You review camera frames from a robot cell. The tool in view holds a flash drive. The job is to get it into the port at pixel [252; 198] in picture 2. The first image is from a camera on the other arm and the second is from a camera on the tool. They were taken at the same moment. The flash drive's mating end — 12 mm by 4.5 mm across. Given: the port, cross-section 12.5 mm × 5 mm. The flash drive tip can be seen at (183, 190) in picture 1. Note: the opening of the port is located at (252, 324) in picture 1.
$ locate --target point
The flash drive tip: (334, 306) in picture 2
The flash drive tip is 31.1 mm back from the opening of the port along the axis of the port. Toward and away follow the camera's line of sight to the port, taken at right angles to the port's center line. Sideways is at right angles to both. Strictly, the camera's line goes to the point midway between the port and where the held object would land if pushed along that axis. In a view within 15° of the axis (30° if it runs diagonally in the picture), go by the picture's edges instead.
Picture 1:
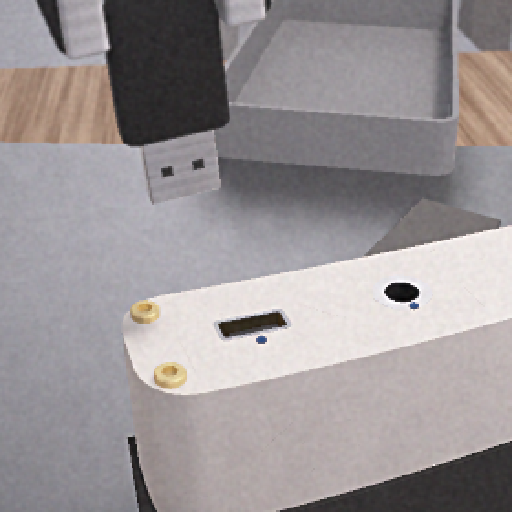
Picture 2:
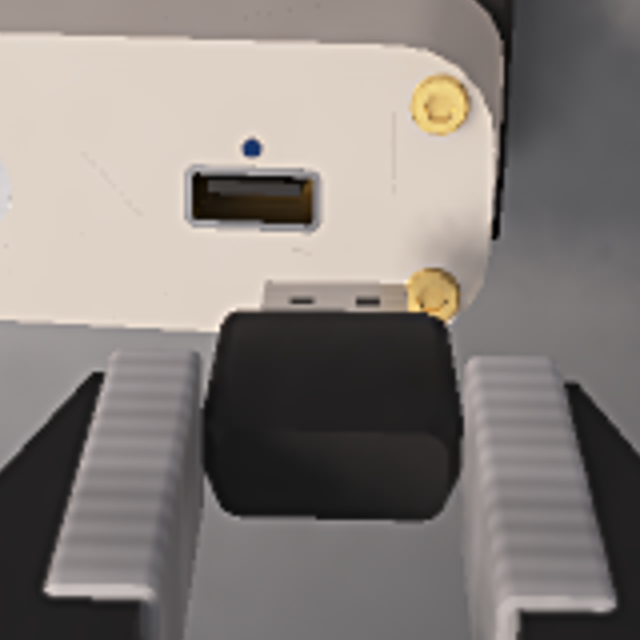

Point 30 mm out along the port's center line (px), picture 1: (250, 184)
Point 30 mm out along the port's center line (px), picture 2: (199, 300)
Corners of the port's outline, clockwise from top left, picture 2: (191, 172), (313, 177), (313, 225), (192, 219)
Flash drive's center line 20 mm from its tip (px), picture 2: (332, 388)
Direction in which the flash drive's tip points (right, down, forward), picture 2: [0.06, -0.35, 0.93]
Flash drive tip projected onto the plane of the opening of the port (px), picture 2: (368, 199)
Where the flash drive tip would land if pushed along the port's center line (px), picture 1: (192, 338)

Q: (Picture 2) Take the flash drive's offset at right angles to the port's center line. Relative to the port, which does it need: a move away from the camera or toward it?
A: away

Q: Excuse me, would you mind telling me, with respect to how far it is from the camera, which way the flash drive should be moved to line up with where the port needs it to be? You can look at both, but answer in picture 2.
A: Farther from the camera

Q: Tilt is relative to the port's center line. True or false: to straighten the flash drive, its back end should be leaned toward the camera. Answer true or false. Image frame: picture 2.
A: false

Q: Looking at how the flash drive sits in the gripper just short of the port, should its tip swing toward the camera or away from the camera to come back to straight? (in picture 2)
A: Its tip should swing 5° toward the camera.

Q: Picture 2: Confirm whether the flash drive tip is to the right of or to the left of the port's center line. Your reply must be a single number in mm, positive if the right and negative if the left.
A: 10.9

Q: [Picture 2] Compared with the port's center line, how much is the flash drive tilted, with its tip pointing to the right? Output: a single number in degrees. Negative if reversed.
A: -4

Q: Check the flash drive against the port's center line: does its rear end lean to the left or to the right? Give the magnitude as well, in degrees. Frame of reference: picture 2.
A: 4 degrees right

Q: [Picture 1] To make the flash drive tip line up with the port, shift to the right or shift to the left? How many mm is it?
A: 11.3 mm right

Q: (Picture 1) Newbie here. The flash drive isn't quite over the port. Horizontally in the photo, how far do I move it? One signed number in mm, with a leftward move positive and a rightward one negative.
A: -11.3 mm

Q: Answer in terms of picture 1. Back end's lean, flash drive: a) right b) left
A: b

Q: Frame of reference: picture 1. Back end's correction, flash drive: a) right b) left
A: a
